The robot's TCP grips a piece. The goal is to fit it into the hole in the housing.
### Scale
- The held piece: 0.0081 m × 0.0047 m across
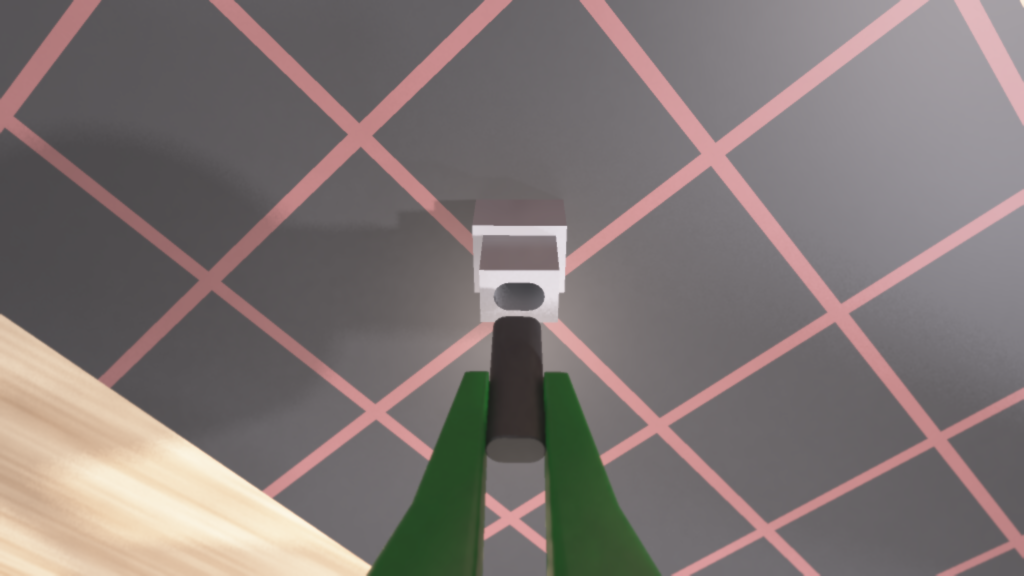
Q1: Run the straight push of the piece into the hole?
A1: Yes. It's lined up and straight, so guide it straight in.
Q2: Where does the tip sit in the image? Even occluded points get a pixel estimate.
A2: (517, 327)
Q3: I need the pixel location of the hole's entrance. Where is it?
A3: (519, 296)
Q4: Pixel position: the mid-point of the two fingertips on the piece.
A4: (516, 382)
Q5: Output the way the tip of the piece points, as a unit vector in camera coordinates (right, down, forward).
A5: [0.01, -0.50, 0.87]
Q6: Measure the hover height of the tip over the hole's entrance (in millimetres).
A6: 9.7
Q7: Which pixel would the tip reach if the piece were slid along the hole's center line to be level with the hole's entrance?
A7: (517, 297)
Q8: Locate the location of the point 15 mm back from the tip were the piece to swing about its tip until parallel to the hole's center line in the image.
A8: (516, 382)
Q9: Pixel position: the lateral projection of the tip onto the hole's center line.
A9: (519, 326)
